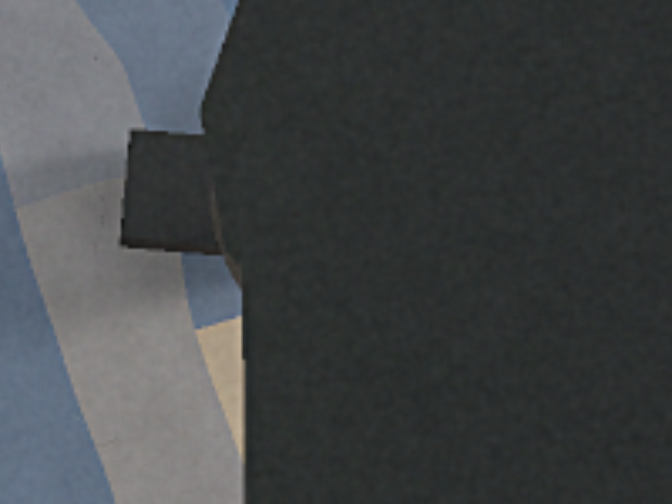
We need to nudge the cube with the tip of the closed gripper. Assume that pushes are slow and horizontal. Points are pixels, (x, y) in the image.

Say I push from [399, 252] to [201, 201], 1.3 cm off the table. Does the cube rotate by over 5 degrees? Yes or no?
No
